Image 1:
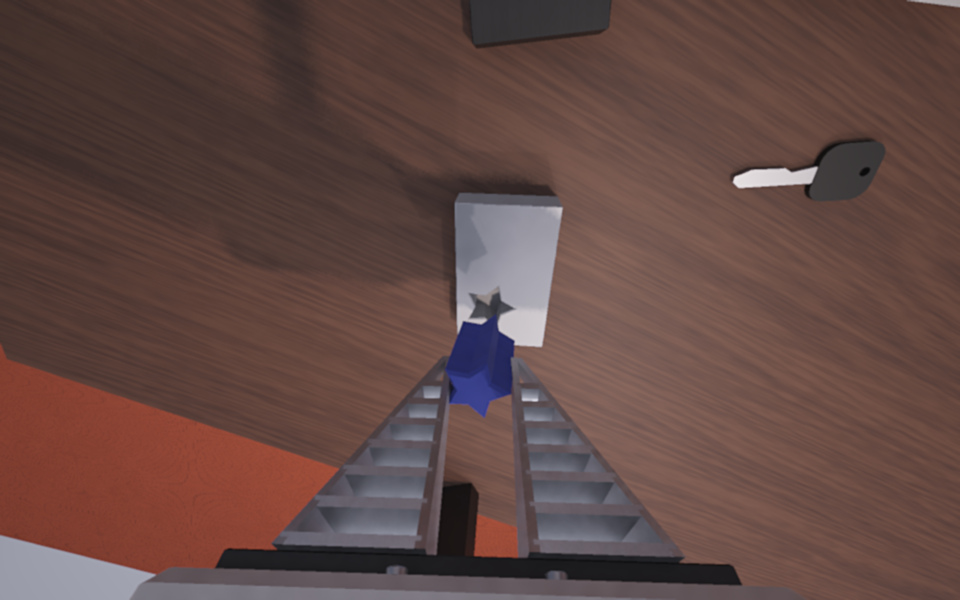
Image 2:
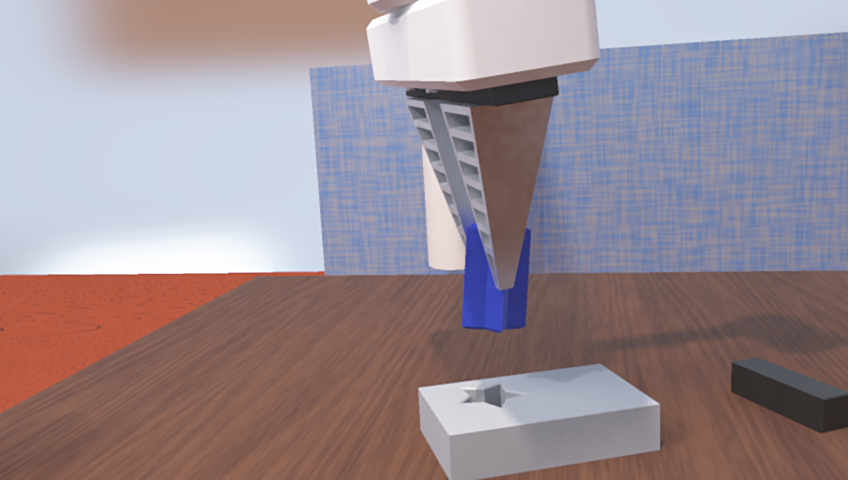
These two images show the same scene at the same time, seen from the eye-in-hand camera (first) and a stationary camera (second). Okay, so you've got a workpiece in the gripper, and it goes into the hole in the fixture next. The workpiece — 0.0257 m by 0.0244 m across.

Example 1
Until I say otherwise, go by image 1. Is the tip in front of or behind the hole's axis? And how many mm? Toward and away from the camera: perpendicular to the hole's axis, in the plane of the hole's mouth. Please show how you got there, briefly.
Image 1: tip at (486, 336), hole at (489, 307)
Image 2: tip at (490, 327), hole at (489, 394)
Let g be the gap along the axis, d the offset away from image 1's camera, and s the offset to the right in image 1
s ≈ -0.1 mm
In image 1 it looks 13.6 mm out along the axis: 0.54 g + 0.84 d = 13.6
In image 2 it looks 25.5 mm out along the axis: 0.93 g - 0.09 d - 0.35 s = 25.5
Solving: g = 27.3 mm, d = -1.3 mm
Answer: 1.3 mm in front
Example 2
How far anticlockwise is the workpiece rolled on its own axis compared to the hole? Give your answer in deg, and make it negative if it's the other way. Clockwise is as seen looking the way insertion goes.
0
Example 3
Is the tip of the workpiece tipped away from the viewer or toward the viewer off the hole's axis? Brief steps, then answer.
If it were straight, the workpiece would be seen about 38° from end-on
It's seen about 32° from end-on
Its rear end leans 38 - 32 = 6° toward the viewer, so its tip points away from the viewer
Answer: Away
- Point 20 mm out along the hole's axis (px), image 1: (487, 329)
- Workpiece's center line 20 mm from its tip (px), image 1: (480, 361)
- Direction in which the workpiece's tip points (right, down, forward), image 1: [0.13, -0.42, 0.90]
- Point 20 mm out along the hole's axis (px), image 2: (487, 345)
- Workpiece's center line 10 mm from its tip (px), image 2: (491, 301)
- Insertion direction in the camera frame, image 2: [0.05, 0.98, 0.16]
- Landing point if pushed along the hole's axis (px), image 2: (493, 394)
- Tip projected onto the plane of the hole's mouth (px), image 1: (489, 305)
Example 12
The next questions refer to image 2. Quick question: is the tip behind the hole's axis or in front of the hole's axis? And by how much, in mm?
0.4 mm behind
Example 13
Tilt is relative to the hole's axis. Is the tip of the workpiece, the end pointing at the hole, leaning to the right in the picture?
No
